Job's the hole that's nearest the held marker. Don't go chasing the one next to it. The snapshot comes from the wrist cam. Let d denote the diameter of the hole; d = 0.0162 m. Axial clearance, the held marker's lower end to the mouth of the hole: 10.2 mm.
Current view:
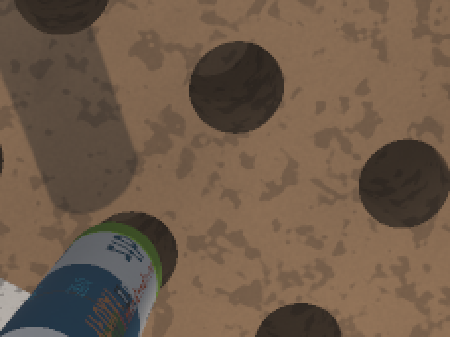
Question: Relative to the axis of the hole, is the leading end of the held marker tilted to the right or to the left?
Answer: Right

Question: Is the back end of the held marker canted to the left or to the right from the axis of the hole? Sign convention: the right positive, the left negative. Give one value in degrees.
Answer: -10

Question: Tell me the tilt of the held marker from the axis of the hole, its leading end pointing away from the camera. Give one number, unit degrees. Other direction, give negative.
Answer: 17

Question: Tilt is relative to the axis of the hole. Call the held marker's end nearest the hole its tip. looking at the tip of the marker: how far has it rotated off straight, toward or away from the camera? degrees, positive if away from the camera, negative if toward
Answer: +17°

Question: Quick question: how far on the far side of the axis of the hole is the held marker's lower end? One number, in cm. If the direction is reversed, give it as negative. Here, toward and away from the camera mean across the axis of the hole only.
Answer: -0.3

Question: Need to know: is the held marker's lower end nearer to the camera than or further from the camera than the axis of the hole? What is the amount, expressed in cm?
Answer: Nearer, 0.3 cm

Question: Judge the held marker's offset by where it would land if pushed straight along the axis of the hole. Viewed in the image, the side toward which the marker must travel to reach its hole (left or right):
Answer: Right

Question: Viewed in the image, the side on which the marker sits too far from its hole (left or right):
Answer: Left

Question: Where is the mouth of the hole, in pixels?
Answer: (130, 255)

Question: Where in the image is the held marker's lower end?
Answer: (114, 270)

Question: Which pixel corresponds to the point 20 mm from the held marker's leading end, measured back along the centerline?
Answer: (94, 302)

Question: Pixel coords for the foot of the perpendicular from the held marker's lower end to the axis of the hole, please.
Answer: (136, 285)

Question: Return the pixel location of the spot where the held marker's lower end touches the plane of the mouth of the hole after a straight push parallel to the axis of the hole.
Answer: (109, 241)
